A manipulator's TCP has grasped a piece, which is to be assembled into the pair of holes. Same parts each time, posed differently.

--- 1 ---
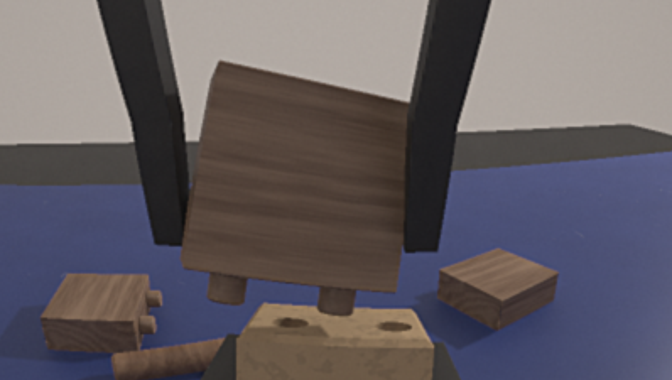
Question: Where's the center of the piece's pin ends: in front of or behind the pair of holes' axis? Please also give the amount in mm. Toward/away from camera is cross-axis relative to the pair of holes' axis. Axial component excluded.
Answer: 11.0 mm in front
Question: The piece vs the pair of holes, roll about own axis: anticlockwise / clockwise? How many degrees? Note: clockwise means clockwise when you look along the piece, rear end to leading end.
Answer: 19.3 degrees anticlockwise
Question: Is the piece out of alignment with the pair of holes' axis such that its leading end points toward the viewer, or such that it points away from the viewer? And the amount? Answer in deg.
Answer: 5.3 degrees toward
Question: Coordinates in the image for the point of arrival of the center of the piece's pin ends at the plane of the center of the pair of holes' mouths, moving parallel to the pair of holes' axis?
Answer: [280, 335]
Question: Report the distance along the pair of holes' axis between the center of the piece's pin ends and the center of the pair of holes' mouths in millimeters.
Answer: 6.5 mm

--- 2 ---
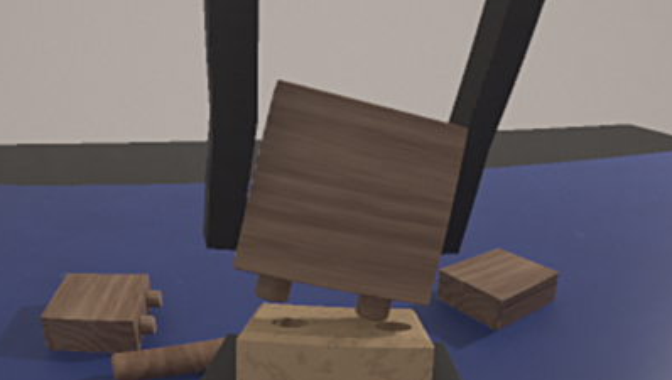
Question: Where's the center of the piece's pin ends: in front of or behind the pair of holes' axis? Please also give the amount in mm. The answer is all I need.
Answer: 0.1 mm behind
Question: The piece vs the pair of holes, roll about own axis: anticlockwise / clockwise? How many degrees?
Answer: 10.5 degrees anticlockwise
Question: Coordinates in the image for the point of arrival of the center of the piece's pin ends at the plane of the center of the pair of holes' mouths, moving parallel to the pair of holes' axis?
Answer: [321, 324]
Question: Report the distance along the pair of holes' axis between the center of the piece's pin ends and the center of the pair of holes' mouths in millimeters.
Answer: 4.3 mm
